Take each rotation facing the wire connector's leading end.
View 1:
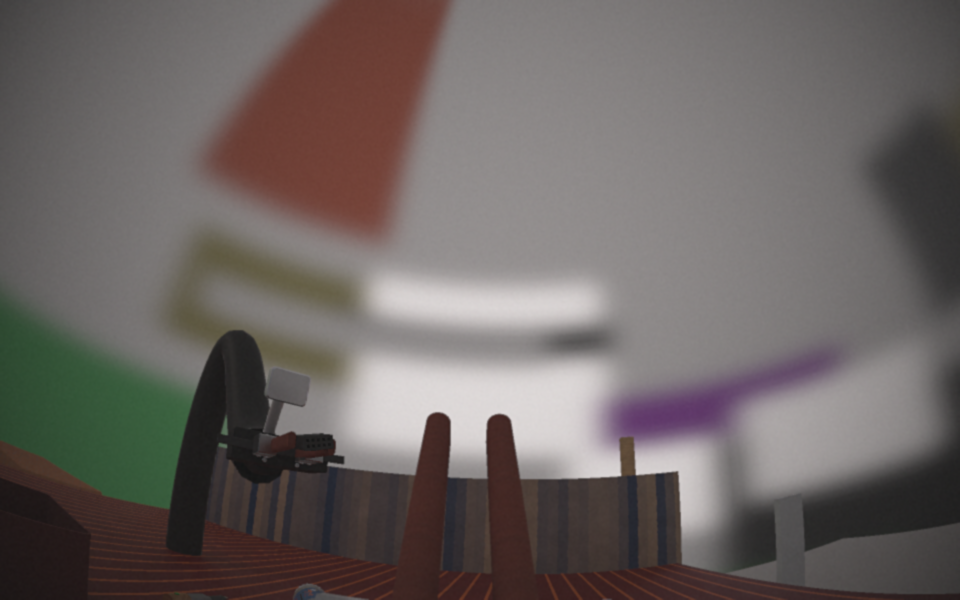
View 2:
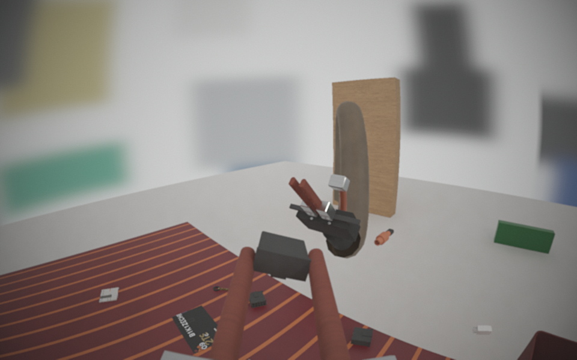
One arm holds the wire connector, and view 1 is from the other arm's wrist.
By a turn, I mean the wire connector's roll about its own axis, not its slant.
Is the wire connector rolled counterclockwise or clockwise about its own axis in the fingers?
Counterclockwise

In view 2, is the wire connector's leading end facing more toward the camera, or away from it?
Away
